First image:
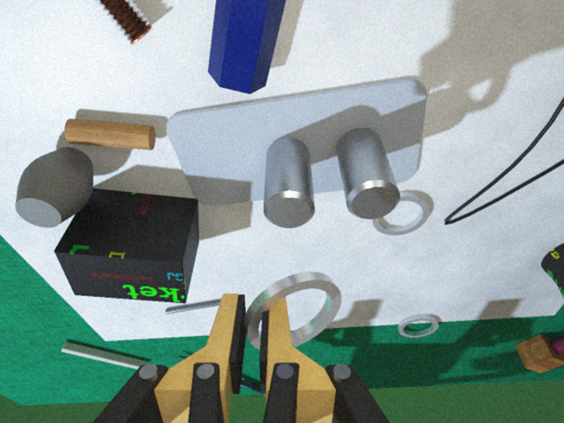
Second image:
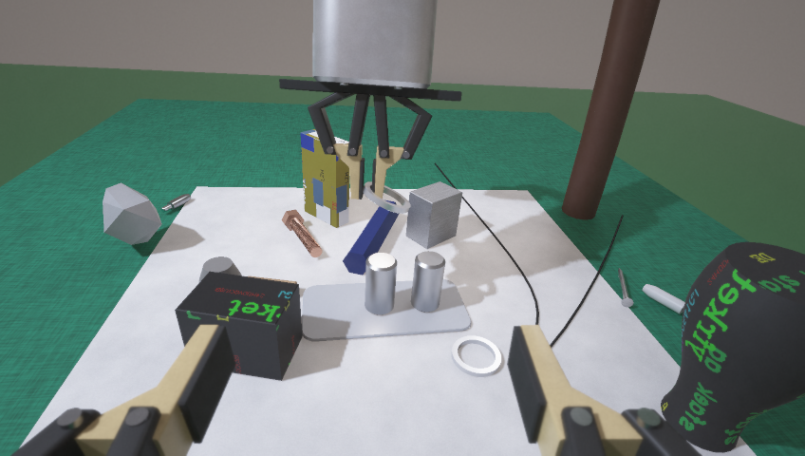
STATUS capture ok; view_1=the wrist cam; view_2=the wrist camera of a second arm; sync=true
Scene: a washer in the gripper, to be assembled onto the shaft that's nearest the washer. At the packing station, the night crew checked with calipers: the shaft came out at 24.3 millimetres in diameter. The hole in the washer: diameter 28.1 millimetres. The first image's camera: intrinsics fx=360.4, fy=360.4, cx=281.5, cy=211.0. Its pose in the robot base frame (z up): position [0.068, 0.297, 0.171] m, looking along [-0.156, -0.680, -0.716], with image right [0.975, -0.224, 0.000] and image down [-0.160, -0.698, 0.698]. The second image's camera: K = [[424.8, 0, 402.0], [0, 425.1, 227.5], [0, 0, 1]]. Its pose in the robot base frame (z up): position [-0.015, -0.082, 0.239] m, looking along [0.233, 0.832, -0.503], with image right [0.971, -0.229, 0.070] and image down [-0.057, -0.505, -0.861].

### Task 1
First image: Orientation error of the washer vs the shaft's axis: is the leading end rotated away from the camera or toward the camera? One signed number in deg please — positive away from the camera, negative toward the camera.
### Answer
6
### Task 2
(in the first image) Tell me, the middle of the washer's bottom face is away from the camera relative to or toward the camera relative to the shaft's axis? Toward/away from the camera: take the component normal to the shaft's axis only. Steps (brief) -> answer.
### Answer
The first image: leading end at (291, 308), shaft at (289, 213)
The second image: leading end at (385, 200), shaft at (381, 260)
Let g be the gap along the axis, d the offset away from the first image's camera, and s the offset to the right in the first image
s ≈ 0.2 mm
In the first image it looks 34.2 mm out along the axis: 0.7 g + 0.71 d = 34.2
In the second image it looks 42.8 mm out along the axis: 0.82 g - 0.57 d + 0.01 s = 42.8
Solving: g = 50.8 mm, d = -2.0 mm
=> toward
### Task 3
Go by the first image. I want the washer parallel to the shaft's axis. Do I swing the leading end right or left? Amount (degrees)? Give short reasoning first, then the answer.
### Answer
Leading end at (291, 308)
10 mm back along its center line: (303, 330)
If it were straight, that would be at (292, 334)
The difference has a component of 11.3 px right
At about 2.95 px/mm, that's 11.3 / 2.95 = 3.8 mm
Its back end leans asin(3.8 / 10) = 22° that way, so its leading end points left
=> right, 22°
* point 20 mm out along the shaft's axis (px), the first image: (289, 246)
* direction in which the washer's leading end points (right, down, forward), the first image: [-0.38, -0.56, 0.74]
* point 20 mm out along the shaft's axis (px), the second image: (383, 237)
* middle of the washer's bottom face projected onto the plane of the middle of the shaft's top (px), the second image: (382, 258)
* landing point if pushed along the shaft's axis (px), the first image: (289, 210)
